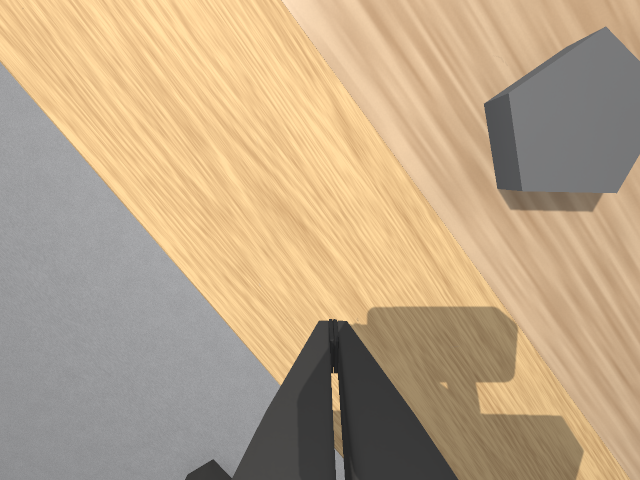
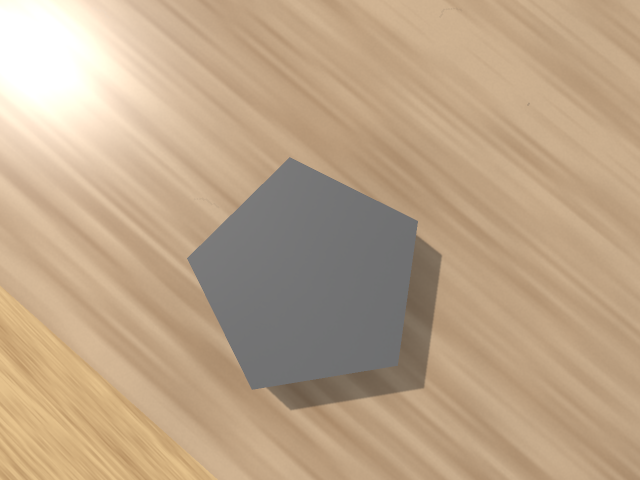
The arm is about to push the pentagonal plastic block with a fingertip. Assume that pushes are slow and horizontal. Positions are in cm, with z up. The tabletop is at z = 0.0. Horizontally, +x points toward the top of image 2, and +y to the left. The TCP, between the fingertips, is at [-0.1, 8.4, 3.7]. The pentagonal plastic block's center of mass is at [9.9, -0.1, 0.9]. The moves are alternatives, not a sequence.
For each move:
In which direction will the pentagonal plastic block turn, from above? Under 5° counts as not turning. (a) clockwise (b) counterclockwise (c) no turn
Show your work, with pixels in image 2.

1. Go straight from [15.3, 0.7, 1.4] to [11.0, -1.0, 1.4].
Center of mass: [309, 278]
Path: [282, 92] to [342, 239]
Looking along the push, its line passes 1.3 cm left of the center of mass.
Pushing on the left turns it clockwise.
Answer: a

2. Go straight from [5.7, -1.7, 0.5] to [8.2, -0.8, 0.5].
Center of mass: [309, 278]
Path: [366, 423] to [333, 336]
The line of the push goes through the center of mass.
That leaves almost no lever to turn it.
Answer: c

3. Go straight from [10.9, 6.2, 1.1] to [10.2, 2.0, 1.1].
Center of mass: [309, 278]
Path: [92, 244] to [236, 266]
The line of the push goes through the center of mass.
That leaves almost no lever to turn it.
Answer: c

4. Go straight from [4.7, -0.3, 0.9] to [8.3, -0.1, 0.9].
Center of mass: [309, 278]
Path: [316, 465] to [310, 336]
The line of the push goes through the center of mass.
That leaves almost no lever to turn it.
Answer: c

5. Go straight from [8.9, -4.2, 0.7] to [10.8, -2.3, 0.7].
Center of mass: [309, 278]
Path: [450, 313] to [383, 248]
Looking along the push, its line passes 2.2 cm right of the center of mass.
Pushing on the right turns it counterclockwise.
Answer: b

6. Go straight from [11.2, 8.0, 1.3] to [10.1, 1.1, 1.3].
Center of mass: [309, 278]
Path: [24, 234] to [267, 271]
The line of the push goes through the center of mass.
That leaves almost no lever to turn it.
Answer: c
